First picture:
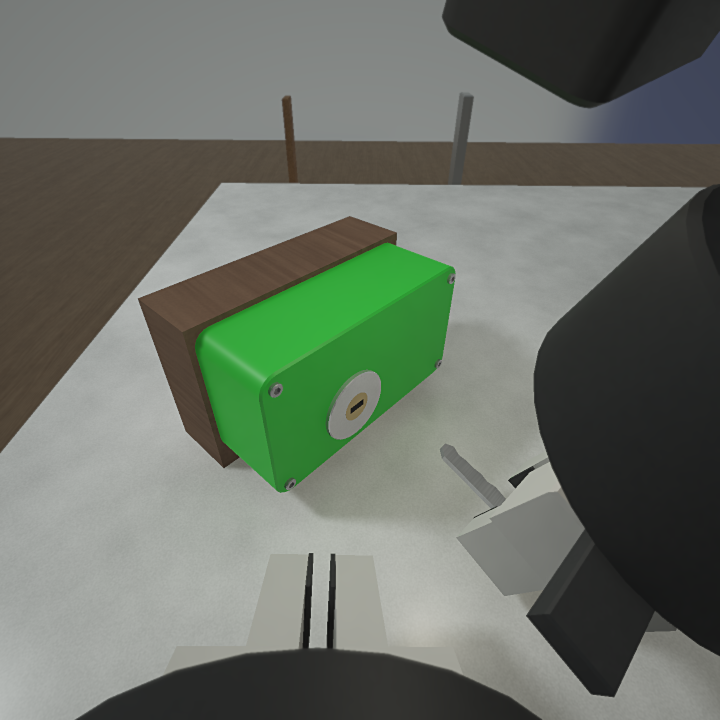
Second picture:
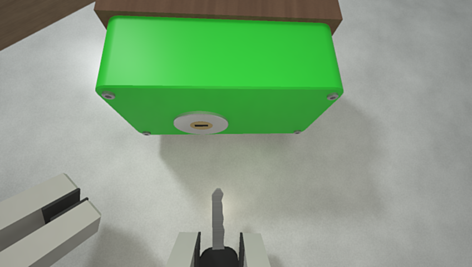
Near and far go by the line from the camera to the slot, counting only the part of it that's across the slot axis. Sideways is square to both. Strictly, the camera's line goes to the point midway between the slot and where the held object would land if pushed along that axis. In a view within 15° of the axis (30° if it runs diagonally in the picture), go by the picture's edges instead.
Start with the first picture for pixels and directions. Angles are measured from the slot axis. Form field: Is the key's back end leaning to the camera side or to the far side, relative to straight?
The back end leans 17° to the far side.
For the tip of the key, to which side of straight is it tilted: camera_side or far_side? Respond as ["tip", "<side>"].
["tip", "camera_side"]
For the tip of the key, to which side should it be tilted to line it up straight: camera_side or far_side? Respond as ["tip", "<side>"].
["tip", "far_side"]
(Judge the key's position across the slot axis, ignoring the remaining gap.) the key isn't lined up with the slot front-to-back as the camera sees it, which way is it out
back, away from the camera
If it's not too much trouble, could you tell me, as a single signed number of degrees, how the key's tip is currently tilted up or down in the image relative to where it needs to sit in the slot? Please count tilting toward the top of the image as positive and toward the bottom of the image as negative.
+13°
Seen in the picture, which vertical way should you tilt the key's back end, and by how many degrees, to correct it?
Up, 13°
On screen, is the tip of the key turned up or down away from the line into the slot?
up
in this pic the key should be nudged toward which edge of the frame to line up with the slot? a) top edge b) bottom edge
b
